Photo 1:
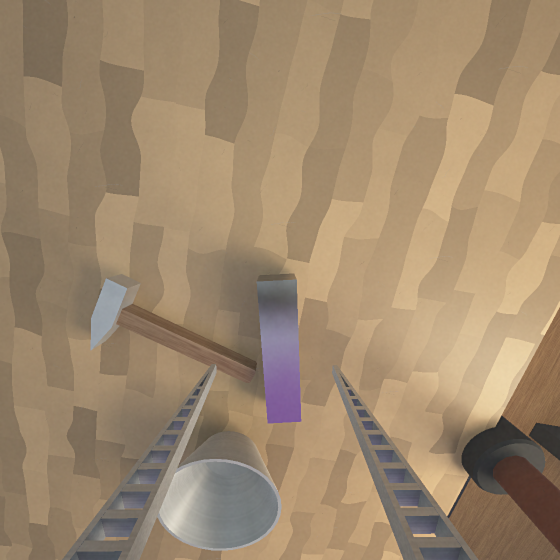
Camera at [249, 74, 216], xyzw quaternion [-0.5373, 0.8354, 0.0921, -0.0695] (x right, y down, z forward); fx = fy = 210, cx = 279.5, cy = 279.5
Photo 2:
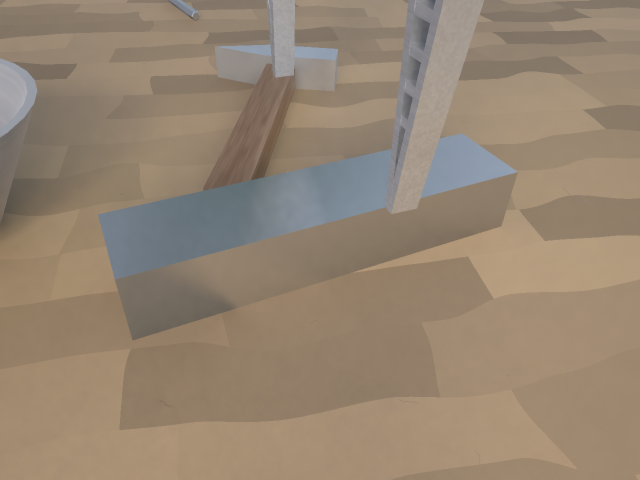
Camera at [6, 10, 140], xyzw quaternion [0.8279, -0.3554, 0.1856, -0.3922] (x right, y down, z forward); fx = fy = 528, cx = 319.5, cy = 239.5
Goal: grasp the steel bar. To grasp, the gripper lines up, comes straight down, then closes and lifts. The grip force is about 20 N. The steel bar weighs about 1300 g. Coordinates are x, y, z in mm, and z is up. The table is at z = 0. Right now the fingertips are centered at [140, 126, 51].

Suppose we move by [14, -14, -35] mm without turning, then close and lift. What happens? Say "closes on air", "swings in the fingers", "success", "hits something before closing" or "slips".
swings in the fingers
